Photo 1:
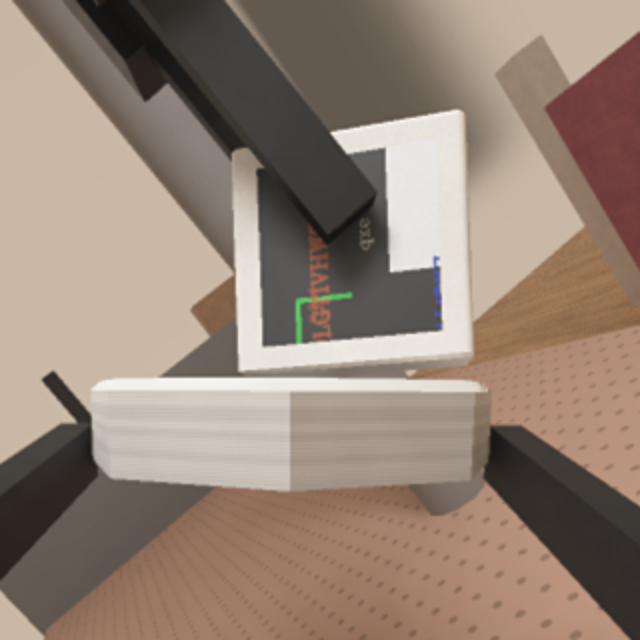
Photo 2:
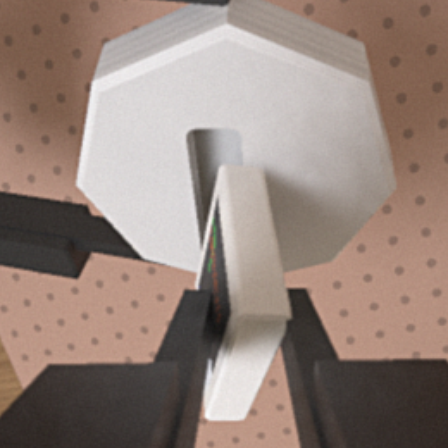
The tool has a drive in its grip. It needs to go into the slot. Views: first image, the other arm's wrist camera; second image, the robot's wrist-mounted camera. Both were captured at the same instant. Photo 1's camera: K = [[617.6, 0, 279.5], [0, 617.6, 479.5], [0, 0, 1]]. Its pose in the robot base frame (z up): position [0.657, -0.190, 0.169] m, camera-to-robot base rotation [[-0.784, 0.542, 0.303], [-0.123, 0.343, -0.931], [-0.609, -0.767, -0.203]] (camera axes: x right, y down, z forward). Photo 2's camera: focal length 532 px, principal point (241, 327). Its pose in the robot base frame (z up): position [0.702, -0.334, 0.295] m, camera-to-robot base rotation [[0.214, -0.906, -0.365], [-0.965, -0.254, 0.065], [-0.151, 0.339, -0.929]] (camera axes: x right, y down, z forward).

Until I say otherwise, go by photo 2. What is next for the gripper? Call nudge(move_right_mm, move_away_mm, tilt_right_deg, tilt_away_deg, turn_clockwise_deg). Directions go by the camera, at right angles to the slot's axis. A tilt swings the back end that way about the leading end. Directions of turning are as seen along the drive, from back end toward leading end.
nudge(-2.2, -7.5, -8, 3, -13)
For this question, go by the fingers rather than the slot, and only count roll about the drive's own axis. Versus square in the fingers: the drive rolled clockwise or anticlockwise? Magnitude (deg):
12° clockwise
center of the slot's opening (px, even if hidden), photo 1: (315, 382)
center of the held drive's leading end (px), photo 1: (354, 370)
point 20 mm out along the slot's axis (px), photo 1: (316, 277)
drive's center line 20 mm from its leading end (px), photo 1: (350, 270)
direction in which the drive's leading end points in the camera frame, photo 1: [0.04, 1.00, -0.01]
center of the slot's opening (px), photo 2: (219, 205)
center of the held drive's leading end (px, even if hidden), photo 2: (225, 231)
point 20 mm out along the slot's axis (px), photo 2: (214, 264)
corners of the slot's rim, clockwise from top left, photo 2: (184, 128), (241, 128), (245, 262), (202, 262)
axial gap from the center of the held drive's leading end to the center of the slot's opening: 2 mm
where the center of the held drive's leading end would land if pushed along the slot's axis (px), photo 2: (226, 225)
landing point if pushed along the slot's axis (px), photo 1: (353, 382)
